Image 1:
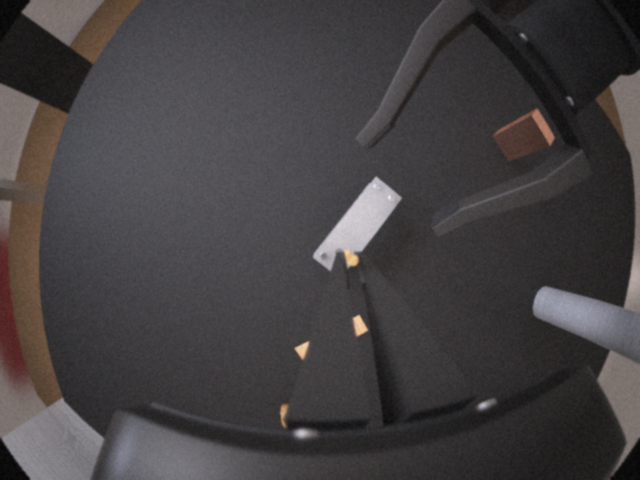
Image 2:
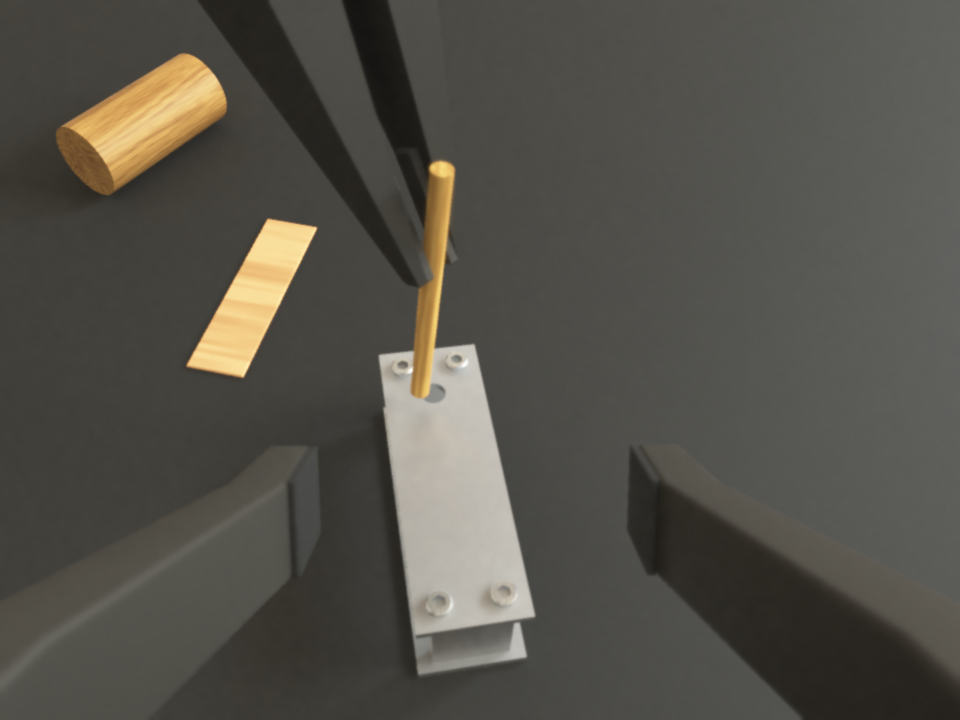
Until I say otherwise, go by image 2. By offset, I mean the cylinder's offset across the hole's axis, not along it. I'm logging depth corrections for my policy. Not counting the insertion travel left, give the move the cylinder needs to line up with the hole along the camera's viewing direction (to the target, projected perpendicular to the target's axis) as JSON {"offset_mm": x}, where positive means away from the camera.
{"offset_mm": 3.2}

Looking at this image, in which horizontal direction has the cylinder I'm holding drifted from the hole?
To the left.

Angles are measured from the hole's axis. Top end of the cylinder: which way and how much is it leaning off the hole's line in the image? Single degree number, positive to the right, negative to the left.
5°

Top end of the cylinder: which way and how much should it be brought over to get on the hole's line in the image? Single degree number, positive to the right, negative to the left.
-5°

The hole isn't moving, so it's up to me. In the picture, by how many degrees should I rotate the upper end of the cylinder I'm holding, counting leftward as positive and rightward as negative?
5°
